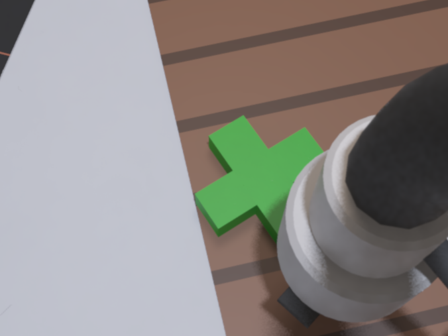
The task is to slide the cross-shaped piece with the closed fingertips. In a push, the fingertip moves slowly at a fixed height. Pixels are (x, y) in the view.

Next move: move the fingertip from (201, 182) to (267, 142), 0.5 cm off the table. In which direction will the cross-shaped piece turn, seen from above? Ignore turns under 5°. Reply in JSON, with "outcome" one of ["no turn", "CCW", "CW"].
{"outcome": "CW"}

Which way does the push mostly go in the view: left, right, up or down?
right
